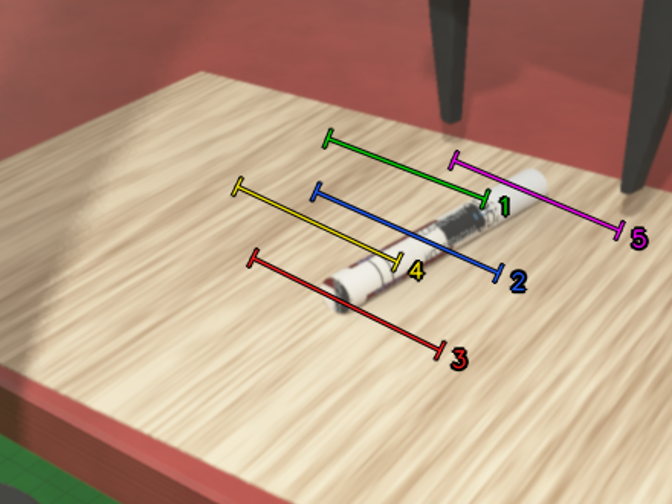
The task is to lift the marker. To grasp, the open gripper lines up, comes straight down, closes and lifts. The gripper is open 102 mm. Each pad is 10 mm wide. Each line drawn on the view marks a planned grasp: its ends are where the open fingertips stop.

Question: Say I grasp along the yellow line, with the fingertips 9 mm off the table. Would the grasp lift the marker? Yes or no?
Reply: No
